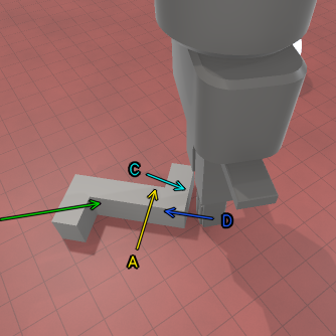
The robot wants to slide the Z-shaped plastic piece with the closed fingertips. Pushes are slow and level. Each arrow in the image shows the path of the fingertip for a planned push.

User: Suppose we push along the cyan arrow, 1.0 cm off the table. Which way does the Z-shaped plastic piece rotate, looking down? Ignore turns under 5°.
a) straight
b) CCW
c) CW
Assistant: c

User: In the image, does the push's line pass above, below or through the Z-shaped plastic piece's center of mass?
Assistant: Above it

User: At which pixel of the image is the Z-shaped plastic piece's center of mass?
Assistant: [130, 201]
